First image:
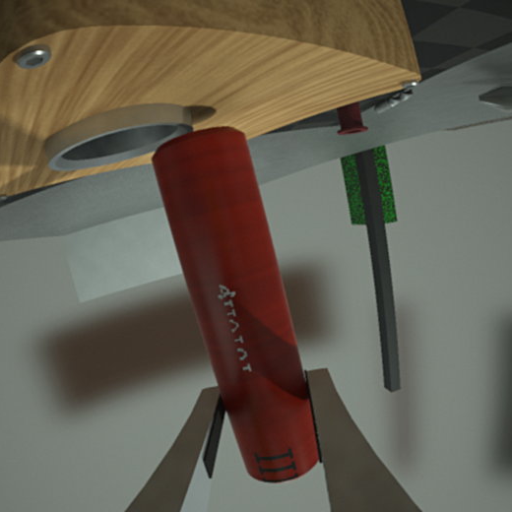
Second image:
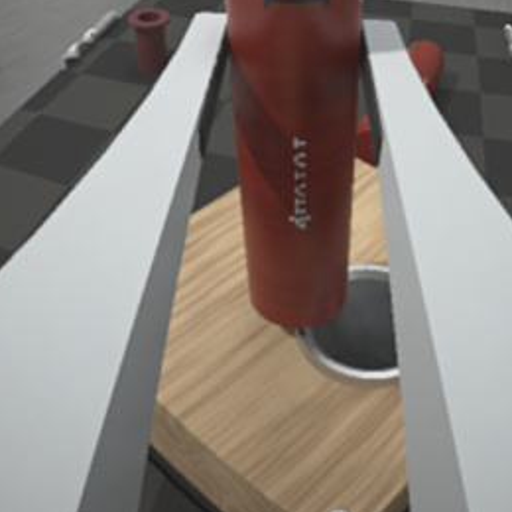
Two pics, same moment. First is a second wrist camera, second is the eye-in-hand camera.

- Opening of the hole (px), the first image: x=121, y=147
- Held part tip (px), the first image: x=196, y=139
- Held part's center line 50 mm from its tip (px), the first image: x=244, y=320
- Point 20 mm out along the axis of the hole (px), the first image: x=137, y=222
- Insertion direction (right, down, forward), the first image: [-0.19, -0.91, -0.36]
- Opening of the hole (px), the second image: x=370, y=317
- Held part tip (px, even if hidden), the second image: x=298, y=295
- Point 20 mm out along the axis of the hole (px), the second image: x=380, y=266
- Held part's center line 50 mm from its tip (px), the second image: x=295, y=141
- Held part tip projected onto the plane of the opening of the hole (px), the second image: x=297, y=300
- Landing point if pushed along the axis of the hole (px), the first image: x=194, y=131
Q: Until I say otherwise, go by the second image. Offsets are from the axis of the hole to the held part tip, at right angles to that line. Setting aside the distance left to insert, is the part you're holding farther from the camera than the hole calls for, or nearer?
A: Farther
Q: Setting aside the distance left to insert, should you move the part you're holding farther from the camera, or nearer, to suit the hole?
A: Nearer
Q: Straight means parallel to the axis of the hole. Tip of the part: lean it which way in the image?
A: Left
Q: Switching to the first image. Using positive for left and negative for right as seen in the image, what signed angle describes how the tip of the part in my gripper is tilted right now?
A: 3°
